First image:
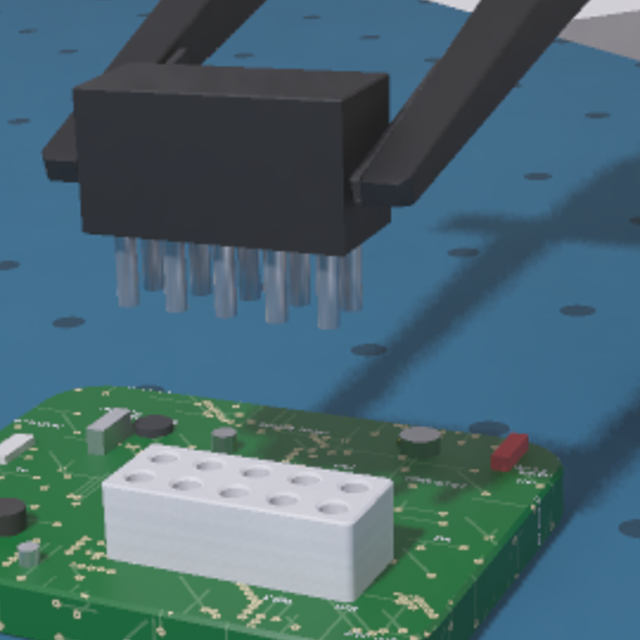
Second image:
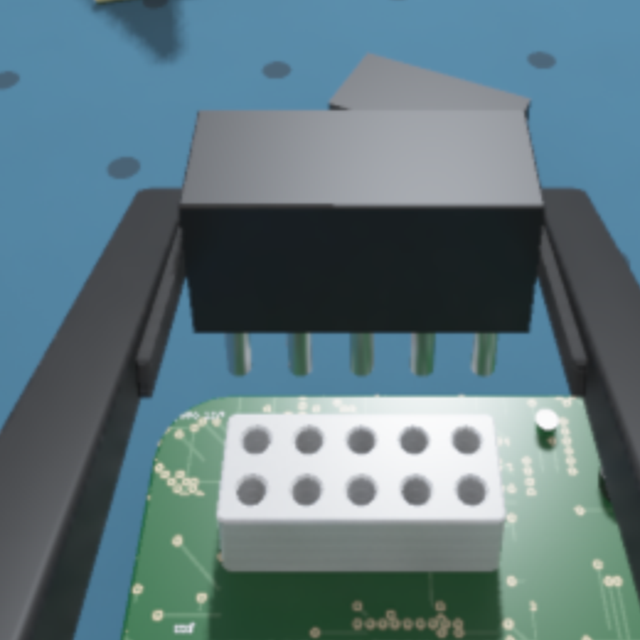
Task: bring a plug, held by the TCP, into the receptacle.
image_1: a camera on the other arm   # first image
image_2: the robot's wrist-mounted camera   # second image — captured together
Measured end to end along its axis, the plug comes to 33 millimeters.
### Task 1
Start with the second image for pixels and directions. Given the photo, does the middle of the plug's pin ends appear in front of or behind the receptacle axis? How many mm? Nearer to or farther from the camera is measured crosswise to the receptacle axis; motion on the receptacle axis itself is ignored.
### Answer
0.1 mm in front
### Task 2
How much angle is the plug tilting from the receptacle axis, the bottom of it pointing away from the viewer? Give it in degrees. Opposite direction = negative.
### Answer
0
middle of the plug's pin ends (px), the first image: (238, 306)
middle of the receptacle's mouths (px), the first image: (245, 480)
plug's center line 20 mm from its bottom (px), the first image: (232, 172)
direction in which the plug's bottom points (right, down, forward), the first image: [0.08, 0.92, 0.37]
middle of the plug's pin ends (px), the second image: (361, 341)
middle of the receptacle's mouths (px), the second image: (361, 464)
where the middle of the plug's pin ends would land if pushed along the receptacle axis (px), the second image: (361, 465)
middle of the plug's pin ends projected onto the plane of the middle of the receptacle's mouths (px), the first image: (245, 480)
